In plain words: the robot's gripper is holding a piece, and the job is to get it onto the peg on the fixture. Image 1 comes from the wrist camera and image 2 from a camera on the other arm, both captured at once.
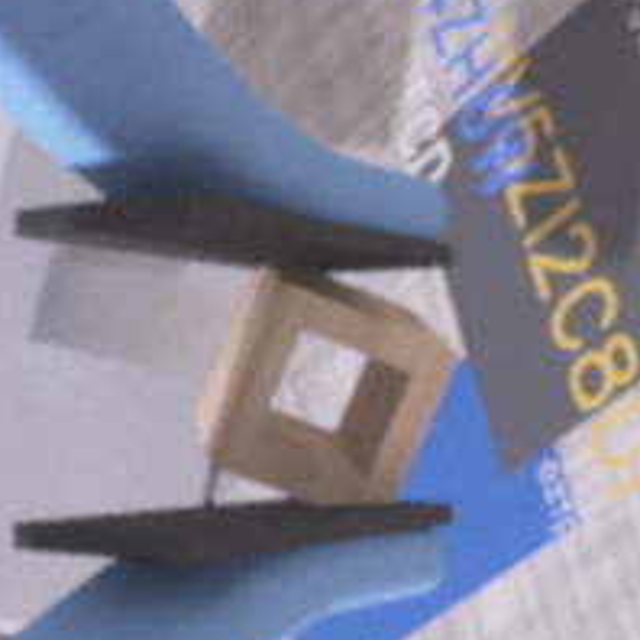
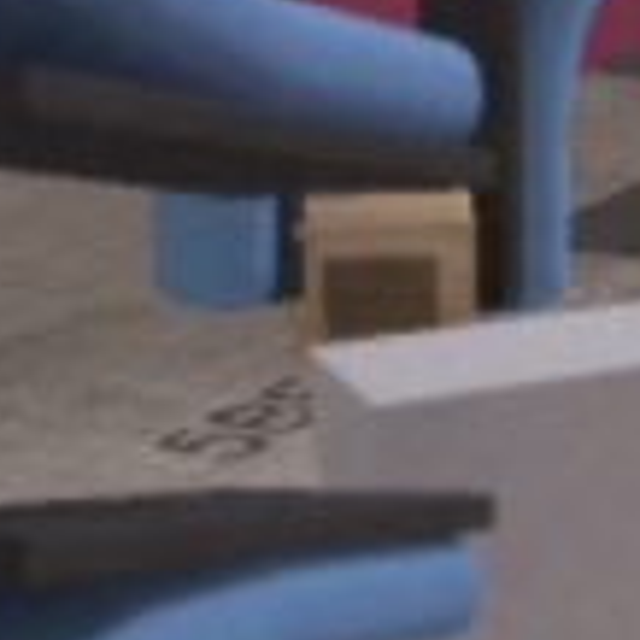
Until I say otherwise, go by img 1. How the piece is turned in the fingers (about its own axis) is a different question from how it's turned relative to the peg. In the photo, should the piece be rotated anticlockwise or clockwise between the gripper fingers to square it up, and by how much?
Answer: It should be rotated 20° anticlockwise between the fingers.
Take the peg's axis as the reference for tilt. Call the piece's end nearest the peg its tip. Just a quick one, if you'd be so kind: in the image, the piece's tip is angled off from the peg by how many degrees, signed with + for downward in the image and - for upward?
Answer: -13°
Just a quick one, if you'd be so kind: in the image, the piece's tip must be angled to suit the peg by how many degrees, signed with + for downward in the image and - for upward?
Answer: +13°
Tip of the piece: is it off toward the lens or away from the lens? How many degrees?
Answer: Away from the lens, 24°
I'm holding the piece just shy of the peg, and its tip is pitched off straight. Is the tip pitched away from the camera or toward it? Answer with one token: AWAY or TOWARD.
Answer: AWAY
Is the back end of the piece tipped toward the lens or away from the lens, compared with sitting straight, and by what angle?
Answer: Toward the lens, 24°
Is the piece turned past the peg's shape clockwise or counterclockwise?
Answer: clockwise
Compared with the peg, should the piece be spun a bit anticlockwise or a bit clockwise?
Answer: anticlockwise
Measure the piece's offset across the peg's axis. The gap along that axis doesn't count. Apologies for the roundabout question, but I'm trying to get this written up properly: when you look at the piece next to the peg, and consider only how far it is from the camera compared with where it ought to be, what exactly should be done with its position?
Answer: Move it farther from the camera
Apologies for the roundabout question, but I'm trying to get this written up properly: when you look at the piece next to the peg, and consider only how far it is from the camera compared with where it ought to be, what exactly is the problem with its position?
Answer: It's too close to the camera
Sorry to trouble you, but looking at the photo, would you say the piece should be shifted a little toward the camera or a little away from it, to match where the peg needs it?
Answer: away
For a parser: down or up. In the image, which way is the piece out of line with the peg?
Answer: down
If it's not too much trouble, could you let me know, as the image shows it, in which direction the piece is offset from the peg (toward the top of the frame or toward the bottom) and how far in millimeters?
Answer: Toward the bottom of the frame, 1 mm
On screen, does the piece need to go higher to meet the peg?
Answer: Yes
